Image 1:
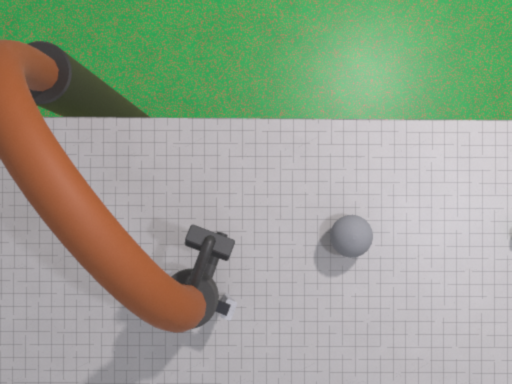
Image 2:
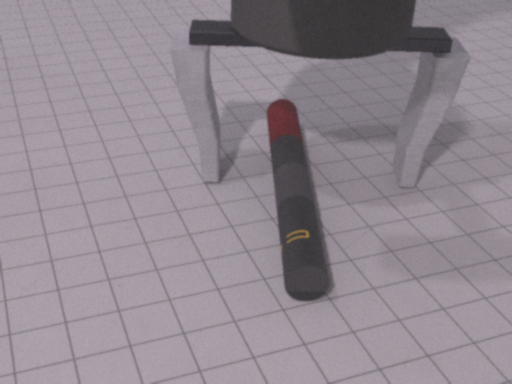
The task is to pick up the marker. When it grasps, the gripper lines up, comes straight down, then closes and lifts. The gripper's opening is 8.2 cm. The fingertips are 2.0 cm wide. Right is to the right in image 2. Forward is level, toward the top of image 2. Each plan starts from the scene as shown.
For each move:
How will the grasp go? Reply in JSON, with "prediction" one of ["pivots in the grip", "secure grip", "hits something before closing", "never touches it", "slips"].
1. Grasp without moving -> {"prediction": "secure grip"}
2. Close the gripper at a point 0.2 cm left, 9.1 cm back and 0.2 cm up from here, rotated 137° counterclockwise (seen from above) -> {"prediction": "slips"}
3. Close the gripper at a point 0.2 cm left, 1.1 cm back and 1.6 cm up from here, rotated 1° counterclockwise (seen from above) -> {"prediction": "never touches it"}
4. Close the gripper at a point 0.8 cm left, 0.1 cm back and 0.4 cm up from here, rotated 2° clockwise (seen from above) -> {"prediction": "secure grip"}
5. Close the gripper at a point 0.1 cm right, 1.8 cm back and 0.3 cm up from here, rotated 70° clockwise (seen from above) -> {"prediction": "hits something before closing"}
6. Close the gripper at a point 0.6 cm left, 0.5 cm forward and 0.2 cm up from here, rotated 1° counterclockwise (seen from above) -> {"prediction": "secure grip"}
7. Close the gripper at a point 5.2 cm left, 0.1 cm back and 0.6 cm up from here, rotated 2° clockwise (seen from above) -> {"prediction": "hits something before closing"}
